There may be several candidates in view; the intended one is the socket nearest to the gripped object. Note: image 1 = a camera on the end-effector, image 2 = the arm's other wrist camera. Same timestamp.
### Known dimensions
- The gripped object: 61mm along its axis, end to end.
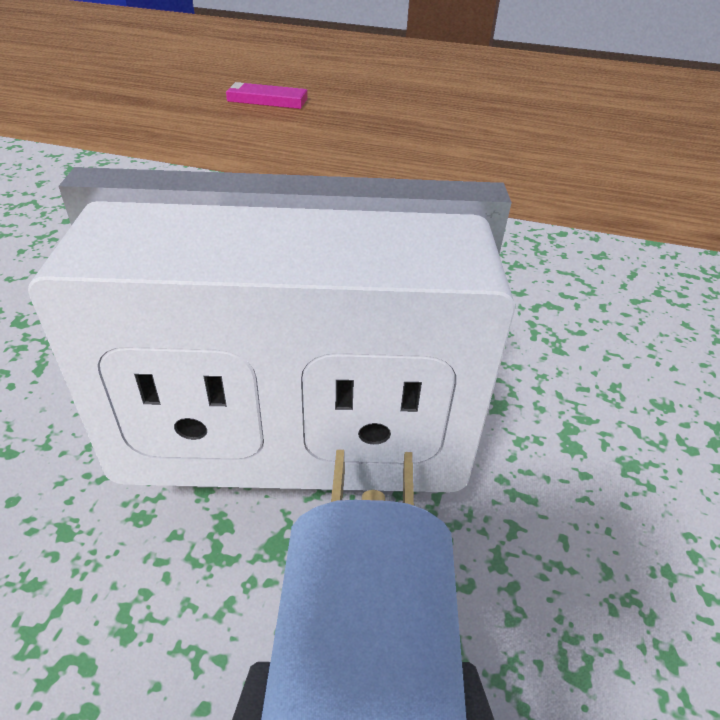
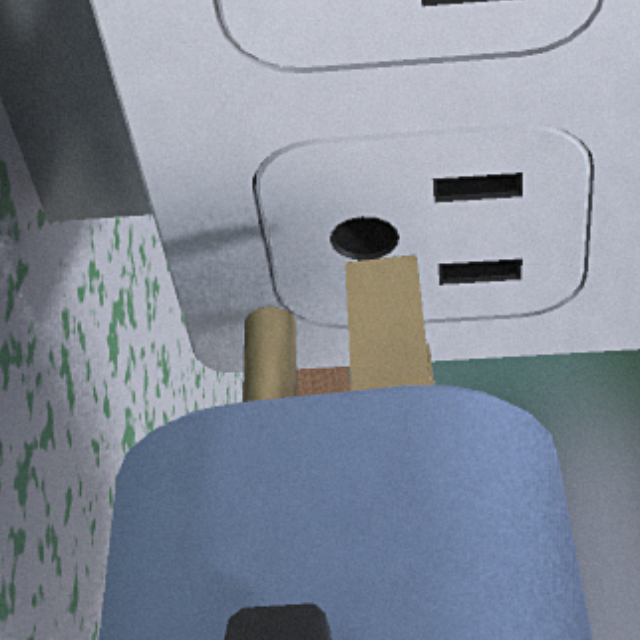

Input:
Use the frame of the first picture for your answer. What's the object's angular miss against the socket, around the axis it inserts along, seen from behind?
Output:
2 degrees counterclockwise

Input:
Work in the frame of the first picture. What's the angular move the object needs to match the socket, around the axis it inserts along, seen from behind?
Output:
2 degrees clockwise

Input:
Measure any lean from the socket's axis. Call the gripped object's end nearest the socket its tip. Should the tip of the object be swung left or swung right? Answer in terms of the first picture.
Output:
It should be swung left.

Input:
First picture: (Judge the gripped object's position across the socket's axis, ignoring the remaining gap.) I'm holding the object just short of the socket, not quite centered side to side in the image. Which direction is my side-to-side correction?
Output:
Rightward.

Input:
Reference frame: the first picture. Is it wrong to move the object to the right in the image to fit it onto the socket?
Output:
No

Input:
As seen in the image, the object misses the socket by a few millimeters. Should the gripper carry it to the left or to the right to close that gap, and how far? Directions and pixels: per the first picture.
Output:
To the right, 0.7 mm

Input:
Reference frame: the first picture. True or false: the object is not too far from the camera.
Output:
False

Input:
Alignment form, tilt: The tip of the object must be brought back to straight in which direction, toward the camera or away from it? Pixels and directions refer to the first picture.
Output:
The tip must be brought back 2° toward the camera.

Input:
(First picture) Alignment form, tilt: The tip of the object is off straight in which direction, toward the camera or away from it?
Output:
The tip is off straight by 2° away from the camera.
